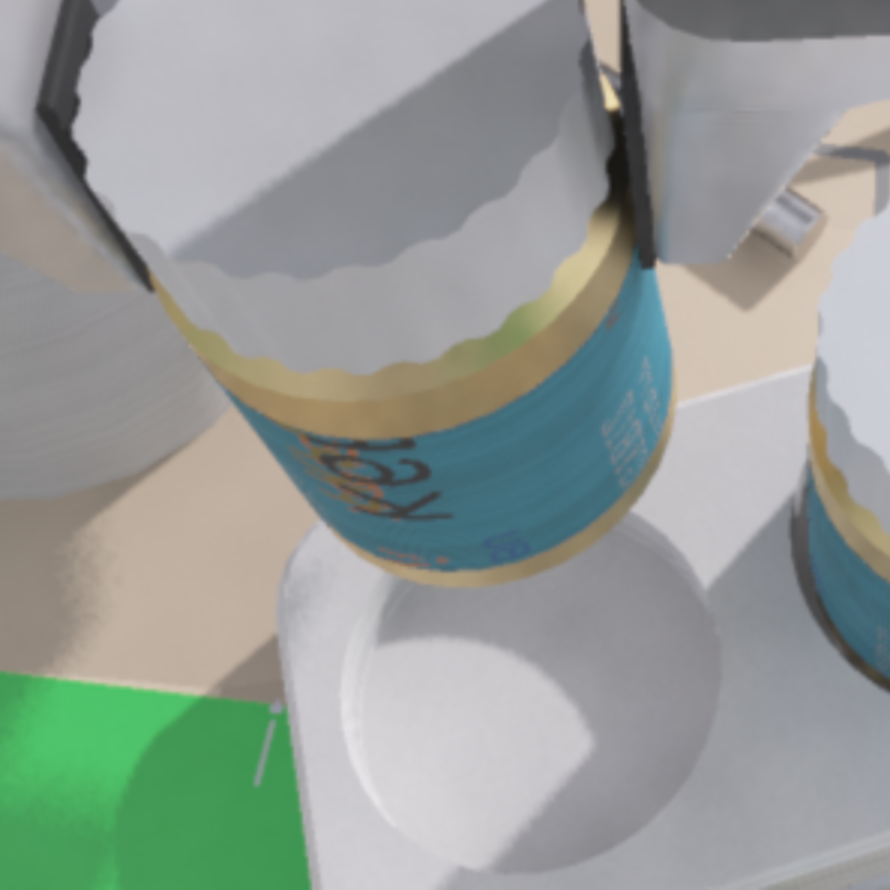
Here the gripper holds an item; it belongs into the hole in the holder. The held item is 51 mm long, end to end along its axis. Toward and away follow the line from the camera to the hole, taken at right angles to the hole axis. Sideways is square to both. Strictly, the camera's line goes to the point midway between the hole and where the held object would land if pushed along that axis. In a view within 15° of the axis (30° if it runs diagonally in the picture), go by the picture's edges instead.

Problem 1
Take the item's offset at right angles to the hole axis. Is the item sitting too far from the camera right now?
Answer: Yes
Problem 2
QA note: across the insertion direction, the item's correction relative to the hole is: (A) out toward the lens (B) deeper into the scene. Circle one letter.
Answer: A
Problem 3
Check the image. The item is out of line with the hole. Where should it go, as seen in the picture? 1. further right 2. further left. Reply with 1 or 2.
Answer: 2
